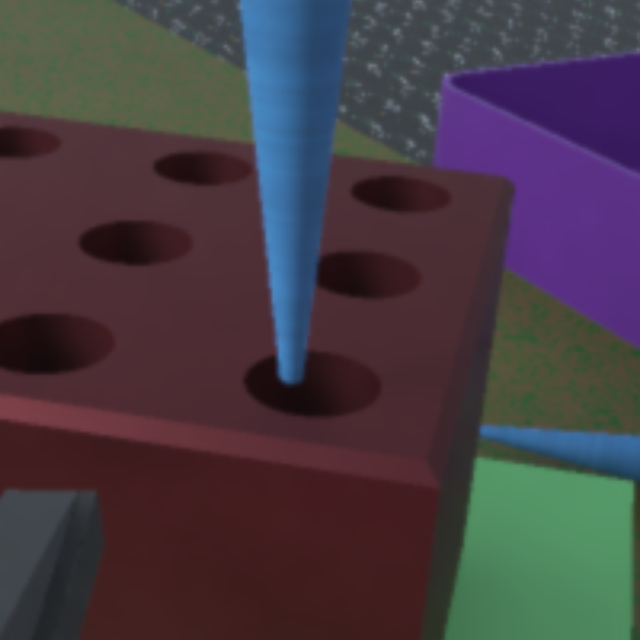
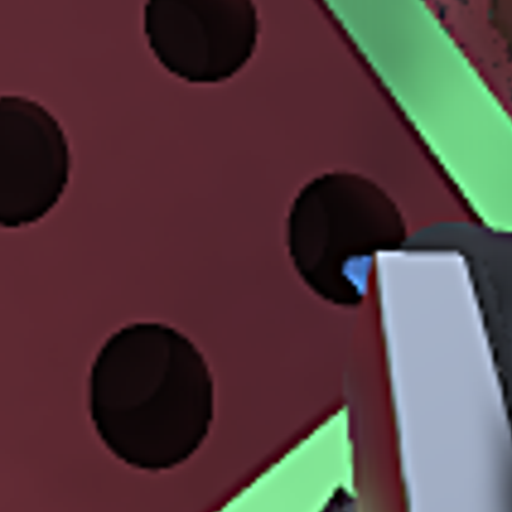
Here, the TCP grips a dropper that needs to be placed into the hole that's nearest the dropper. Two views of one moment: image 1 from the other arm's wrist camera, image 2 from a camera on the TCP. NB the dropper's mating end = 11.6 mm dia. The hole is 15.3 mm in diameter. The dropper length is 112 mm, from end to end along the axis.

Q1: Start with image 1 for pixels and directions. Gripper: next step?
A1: Move the dropper 2.3 mm to the right and 2.4 mm away from the viewer. Then push it straight in.
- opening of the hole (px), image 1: (312, 382)
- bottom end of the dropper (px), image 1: (291, 377)
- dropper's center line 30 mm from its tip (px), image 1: (294, 92)
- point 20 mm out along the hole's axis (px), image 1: (321, 207)
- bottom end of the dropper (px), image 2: (353, 269)
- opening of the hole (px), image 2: (347, 238)
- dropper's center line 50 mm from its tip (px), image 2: (473, 316)
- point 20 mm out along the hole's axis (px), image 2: (388, 247)
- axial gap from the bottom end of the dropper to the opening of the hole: 1.8 mm
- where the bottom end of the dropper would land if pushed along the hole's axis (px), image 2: (350, 268)
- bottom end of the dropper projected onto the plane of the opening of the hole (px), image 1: (291, 392)
